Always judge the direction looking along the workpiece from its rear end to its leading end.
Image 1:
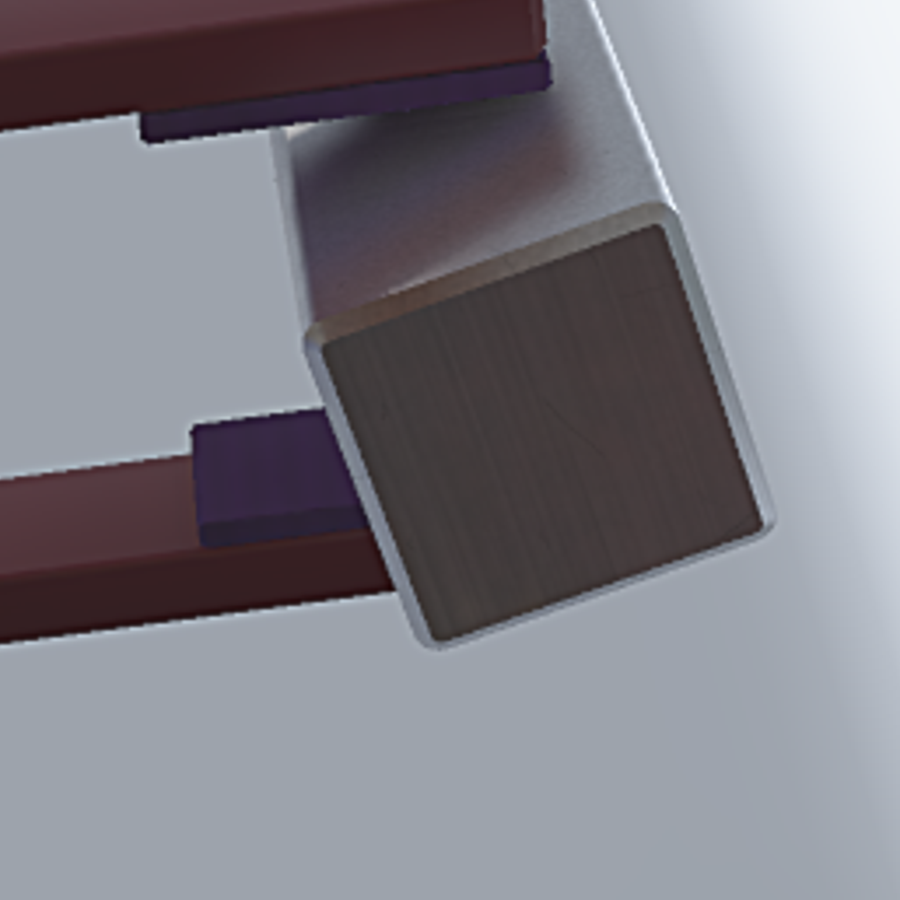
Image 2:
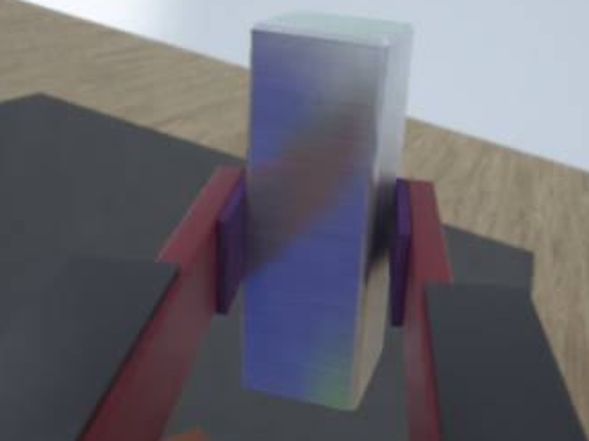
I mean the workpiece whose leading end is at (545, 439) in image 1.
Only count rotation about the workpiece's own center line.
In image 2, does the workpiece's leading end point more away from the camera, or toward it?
away

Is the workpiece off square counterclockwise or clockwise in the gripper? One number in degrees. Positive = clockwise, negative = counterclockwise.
13
